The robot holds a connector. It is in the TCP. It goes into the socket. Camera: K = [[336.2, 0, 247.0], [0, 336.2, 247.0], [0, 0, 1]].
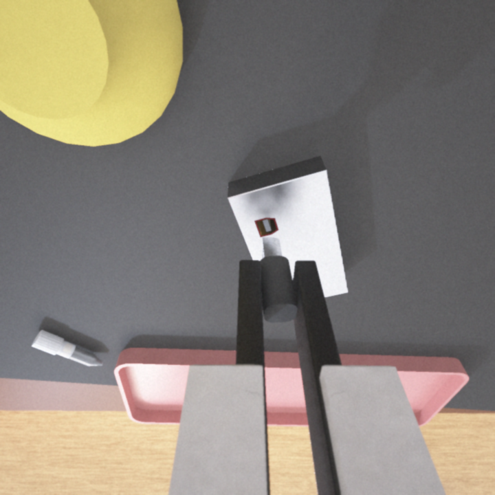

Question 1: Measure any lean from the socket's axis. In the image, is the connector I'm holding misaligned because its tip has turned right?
No

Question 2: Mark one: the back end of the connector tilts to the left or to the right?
right

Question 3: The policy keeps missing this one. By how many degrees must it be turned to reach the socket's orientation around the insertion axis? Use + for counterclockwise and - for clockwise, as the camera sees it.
18°

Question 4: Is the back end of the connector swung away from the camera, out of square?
Yes

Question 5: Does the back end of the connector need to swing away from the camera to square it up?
No

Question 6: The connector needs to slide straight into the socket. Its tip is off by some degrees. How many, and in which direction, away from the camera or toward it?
7 degrees, toward the camera.
